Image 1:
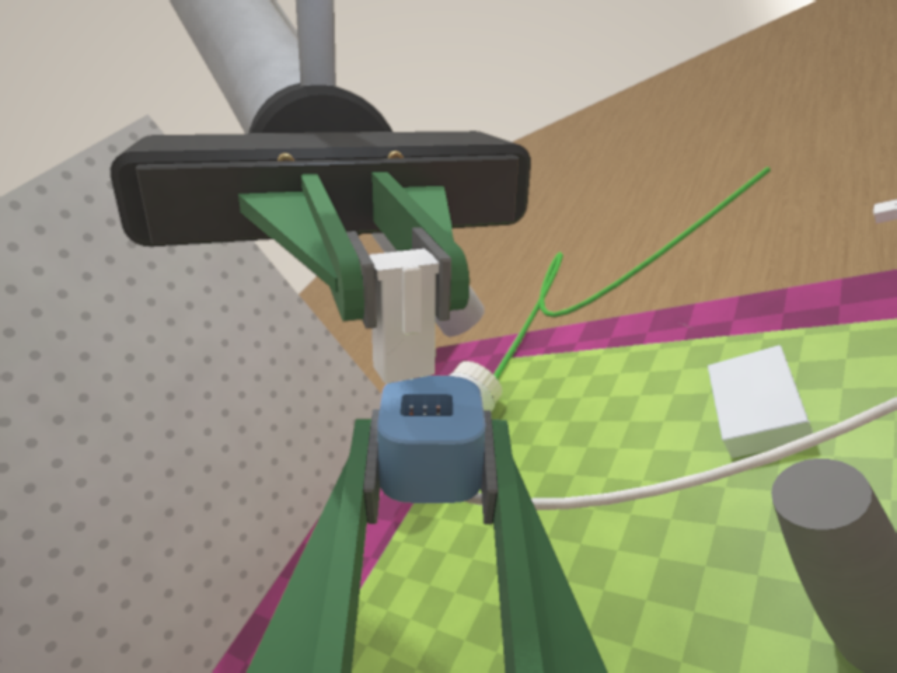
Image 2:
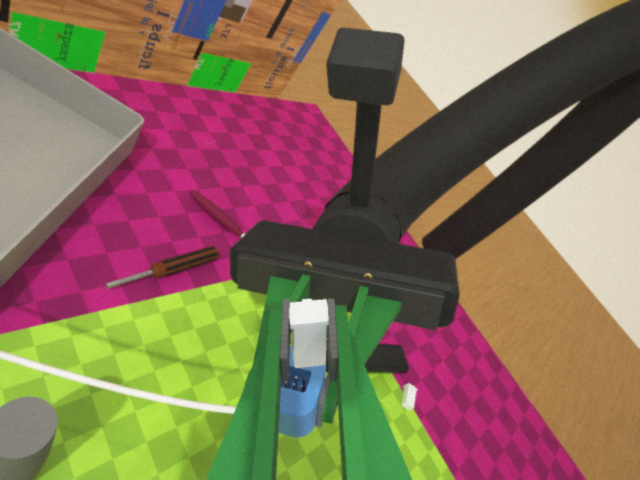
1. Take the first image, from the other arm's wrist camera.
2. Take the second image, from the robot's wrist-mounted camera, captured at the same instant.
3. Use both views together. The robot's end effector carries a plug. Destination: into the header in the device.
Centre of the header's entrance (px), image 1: (427, 404)
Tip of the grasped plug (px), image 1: (403, 370)
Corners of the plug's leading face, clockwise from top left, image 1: (372, 365), (420, 357), (435, 375), (384, 385)
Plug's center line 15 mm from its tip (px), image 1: (402, 304)
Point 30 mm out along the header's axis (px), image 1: (428, 277)
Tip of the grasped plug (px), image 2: (308, 356)
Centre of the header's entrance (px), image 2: (293, 378)
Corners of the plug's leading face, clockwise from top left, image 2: (292, 348), (322, 345), (326, 365), (294, 368)
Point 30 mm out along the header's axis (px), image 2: (291, 326)
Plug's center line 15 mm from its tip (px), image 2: (308, 330)
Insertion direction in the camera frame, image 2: [-0.01, 0.77, 0.64]
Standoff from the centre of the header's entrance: 10.6 mm
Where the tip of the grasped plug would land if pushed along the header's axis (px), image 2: (308, 373)
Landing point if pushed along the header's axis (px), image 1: (404, 413)
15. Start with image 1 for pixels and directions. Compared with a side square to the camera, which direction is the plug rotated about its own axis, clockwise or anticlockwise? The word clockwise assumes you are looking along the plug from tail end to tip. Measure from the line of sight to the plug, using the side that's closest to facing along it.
Anticlockwise
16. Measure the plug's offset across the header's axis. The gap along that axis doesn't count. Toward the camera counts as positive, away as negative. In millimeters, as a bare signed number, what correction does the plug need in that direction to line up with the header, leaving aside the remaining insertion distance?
-3.2
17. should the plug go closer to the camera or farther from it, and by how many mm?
farther from the camera, 3.2 mm
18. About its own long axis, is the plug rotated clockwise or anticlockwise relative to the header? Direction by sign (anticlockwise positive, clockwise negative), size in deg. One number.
23
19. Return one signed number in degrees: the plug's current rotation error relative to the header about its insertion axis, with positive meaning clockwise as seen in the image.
-23
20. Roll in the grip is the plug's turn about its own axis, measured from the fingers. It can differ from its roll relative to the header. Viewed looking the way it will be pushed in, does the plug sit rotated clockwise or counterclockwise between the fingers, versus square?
counterclockwise
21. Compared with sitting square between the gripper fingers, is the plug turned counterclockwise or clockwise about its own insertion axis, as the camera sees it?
Counterclockwise
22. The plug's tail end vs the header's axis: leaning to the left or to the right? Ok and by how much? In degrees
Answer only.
0 degrees
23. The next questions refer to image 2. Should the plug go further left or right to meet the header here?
left
